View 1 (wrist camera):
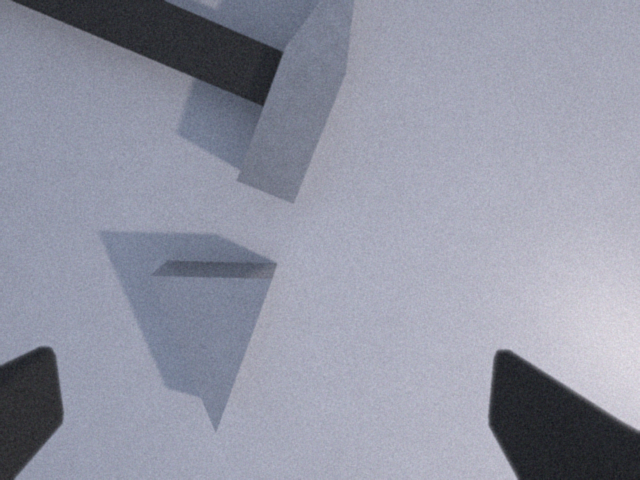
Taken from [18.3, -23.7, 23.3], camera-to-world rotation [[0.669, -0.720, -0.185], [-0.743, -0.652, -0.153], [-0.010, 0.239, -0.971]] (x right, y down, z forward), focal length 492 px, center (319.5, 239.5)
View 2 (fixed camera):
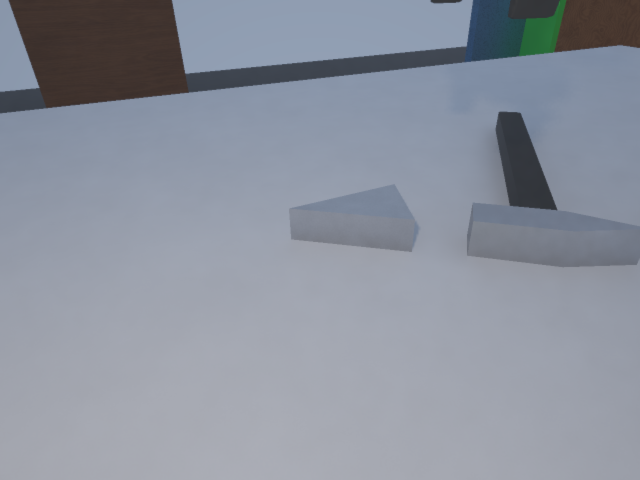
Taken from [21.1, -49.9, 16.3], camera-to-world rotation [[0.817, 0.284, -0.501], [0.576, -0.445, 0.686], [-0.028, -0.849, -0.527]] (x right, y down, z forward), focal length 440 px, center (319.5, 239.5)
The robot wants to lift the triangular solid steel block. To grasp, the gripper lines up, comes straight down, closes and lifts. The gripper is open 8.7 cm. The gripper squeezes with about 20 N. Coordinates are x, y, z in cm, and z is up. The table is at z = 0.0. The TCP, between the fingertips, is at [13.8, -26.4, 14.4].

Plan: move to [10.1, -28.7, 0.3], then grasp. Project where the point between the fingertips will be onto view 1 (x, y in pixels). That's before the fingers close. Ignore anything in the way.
[289, 313]

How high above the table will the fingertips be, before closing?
0.3 cm

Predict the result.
A finger hits the triangular solid steel block on the way in.

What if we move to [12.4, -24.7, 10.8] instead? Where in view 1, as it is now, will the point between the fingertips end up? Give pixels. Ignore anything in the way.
[206, 312]

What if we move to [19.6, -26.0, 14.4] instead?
[468, 153]

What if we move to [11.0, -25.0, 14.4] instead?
[134, 432]

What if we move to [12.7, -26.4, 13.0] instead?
[251, 383]
